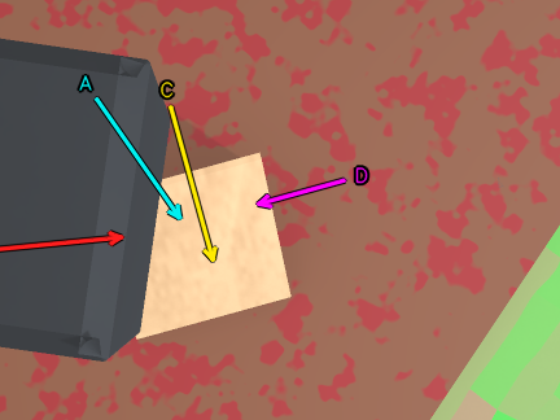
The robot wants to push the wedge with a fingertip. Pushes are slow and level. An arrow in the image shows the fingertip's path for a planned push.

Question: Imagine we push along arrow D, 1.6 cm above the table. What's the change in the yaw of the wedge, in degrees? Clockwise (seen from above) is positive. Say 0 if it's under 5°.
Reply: 0
